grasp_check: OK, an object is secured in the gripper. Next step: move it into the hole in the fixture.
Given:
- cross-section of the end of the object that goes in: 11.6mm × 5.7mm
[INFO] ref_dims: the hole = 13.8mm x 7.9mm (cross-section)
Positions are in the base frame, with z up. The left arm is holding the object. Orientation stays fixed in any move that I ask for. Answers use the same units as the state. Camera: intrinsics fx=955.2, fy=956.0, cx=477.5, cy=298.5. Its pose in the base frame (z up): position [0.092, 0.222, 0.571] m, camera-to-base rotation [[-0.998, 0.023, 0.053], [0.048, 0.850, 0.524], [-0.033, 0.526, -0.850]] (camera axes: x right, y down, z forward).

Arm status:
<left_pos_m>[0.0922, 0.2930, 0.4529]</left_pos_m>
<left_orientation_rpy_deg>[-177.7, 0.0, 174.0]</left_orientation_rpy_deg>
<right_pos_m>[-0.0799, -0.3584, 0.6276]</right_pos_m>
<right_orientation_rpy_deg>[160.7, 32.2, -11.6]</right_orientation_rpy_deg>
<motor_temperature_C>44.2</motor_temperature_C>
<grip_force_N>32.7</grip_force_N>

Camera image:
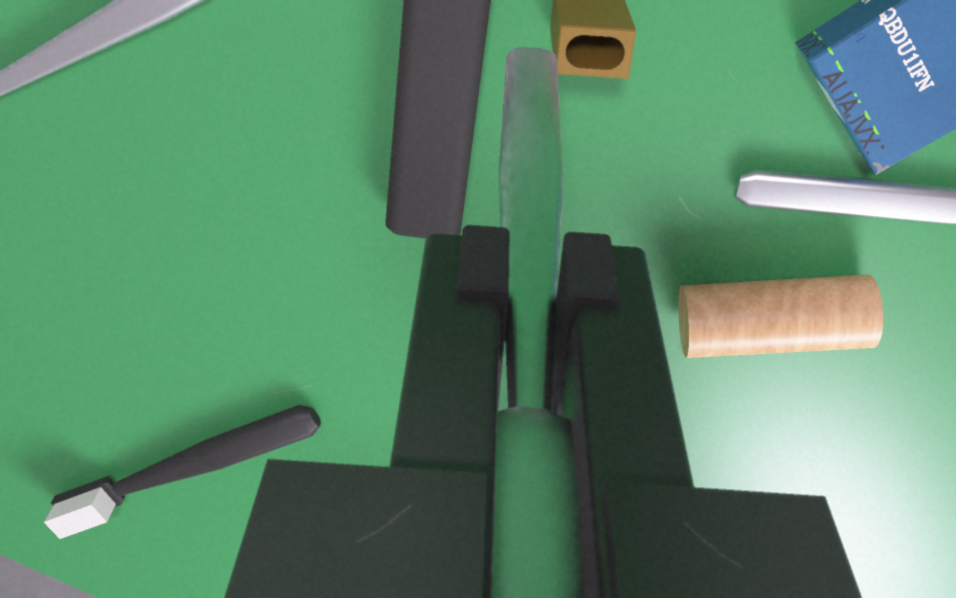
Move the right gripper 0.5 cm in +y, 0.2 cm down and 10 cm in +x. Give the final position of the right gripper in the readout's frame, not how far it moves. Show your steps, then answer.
Now at [-0.0799, -0.3584, 0.6276]
Move by [0.1000, 0.0050, -0.0020]
x: -0.0799 + 0.1000 = 0.0201
y: -0.3584 + 0.0050 = -0.3534
z: 0.6276 - 0.0020 = 0.6256
Answer: [0.0201, -0.3534, 0.6256]
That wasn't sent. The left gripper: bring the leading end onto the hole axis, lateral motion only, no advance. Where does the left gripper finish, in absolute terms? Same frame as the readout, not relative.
[0.0775, 0.2938, 0.4529]
